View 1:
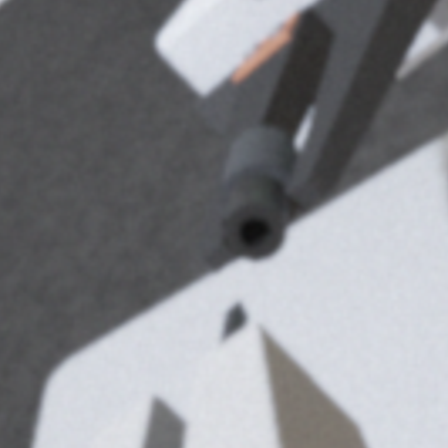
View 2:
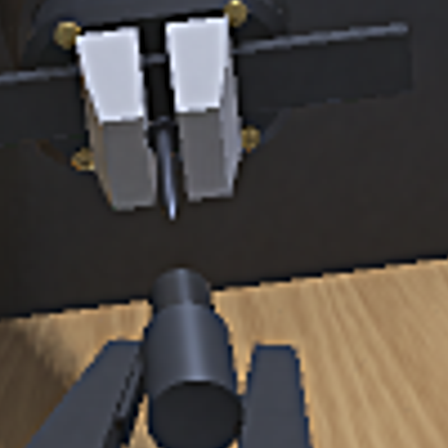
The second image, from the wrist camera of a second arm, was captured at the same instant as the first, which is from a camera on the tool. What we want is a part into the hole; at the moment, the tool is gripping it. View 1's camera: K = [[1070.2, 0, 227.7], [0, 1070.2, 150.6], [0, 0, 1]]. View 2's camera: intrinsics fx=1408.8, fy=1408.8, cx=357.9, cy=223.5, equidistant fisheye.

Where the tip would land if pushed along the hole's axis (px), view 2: [179, 290]
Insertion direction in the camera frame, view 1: [0.08, -0.32, 0.94]
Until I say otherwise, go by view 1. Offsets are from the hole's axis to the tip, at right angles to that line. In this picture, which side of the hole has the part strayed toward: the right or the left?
It has strayed toward the left.
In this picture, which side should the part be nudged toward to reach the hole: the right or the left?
It should be nudged toward the right.
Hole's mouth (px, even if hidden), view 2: [180, 297]
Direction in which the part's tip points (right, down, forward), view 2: [0.16, 0.45, -0.88]
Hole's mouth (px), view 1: [255, 233]
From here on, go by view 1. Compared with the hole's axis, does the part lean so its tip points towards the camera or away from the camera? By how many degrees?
0°
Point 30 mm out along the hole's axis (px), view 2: [169, 203]
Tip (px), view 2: [171, 218]
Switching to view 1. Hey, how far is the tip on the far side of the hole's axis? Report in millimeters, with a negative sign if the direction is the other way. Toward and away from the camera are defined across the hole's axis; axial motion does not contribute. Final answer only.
-0.7
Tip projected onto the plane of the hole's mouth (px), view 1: [249, 227]
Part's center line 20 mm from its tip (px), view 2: [166, 165]
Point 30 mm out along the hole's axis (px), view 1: [241, 338]
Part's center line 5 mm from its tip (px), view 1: [235, 320]
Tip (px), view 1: [239, 300]
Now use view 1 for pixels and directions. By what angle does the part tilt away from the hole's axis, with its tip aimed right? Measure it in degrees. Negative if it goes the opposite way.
0
